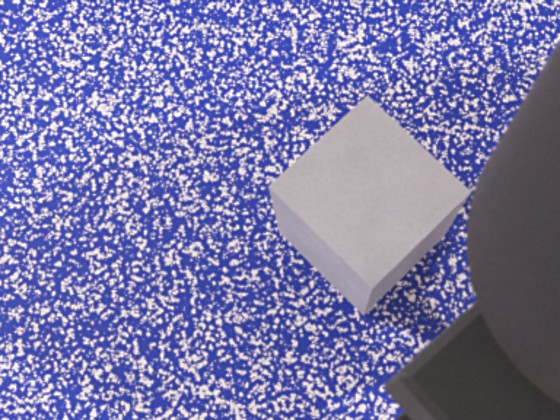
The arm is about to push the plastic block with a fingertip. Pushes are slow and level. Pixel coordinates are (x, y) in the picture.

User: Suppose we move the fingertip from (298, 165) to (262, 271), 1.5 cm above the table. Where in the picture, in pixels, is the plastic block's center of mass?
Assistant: (365, 214)

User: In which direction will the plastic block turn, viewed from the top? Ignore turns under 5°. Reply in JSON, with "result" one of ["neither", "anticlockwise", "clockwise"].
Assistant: {"result": "anticlockwise"}
